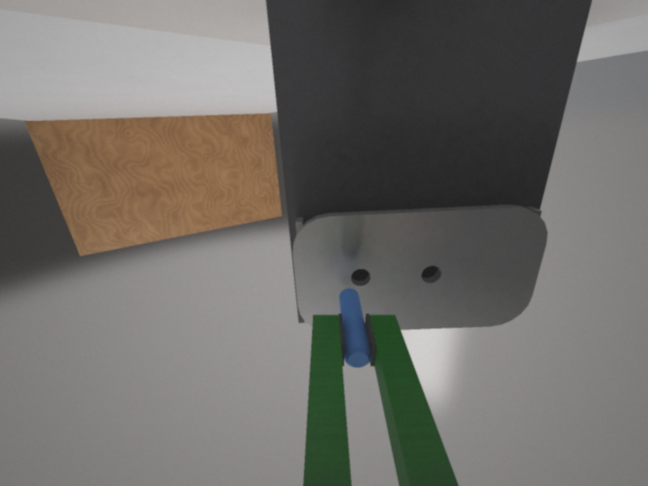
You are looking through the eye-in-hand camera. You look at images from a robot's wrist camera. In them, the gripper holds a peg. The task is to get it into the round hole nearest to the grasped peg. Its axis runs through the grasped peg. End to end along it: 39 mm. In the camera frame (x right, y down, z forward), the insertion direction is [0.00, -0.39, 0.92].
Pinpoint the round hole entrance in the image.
[360, 277]
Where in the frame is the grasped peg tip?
[348, 295]
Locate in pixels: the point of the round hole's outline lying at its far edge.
[362, 285]
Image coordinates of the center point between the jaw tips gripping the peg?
[353, 323]
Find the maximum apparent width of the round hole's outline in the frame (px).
20
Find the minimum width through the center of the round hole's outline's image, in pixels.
17
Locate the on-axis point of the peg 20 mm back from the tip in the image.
[352, 323]
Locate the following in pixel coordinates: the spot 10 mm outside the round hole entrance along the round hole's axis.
[363, 289]
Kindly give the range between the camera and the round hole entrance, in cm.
13.6 cm
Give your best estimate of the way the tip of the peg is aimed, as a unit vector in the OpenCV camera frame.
[0.00, -0.39, 0.92]
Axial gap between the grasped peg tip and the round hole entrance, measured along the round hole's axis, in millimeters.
6 mm
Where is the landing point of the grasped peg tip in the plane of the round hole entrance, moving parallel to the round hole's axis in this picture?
[347, 288]
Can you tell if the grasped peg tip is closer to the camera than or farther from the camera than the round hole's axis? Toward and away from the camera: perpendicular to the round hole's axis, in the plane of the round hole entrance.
Farther
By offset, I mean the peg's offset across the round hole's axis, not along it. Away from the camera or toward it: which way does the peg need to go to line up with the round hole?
toward
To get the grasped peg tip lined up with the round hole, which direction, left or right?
Right
